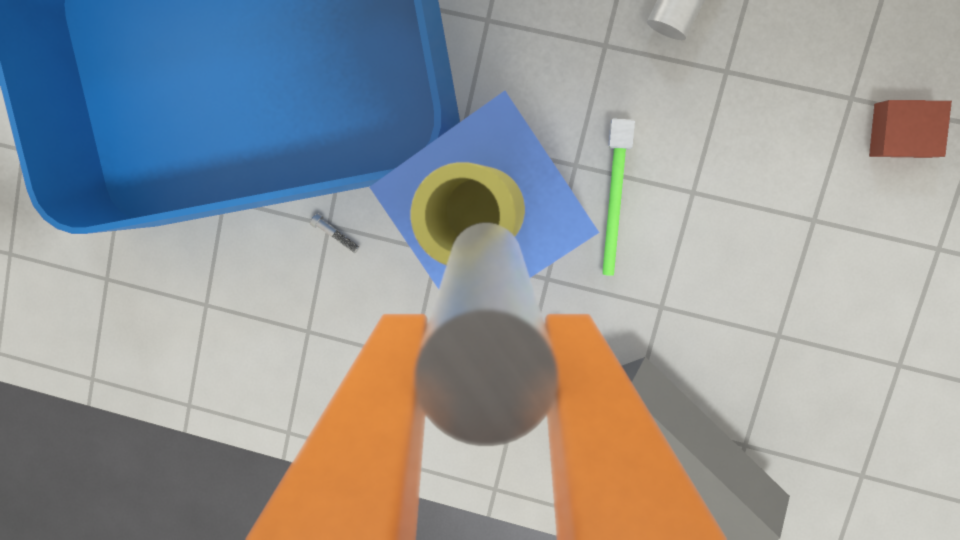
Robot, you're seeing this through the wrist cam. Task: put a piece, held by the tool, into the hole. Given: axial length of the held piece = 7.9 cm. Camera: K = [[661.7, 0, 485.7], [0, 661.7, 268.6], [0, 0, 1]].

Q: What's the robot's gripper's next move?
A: Swing the piece's back end 7° left and 4° up in the image, pivoting on its tip. Move the piece 6.6 mm left and 9.3 mm up in the image. Then push it straight in.
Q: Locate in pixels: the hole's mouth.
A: [462, 215]
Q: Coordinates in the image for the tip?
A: [486, 258]
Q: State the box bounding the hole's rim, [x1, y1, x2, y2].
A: [424, 177, 499, 253]
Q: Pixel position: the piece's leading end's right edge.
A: [521, 257]
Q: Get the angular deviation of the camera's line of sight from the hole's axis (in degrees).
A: 9°
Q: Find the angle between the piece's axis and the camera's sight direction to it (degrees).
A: 10°
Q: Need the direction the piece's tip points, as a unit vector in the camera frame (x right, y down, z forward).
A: [0.00, -0.19, 0.98]
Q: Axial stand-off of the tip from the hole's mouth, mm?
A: Can't tell exactly from nearly end-on: probably 4 to 21 mm. A side view would help.
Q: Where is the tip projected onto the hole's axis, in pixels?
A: [457, 217]
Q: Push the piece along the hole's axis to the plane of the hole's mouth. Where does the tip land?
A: [489, 254]
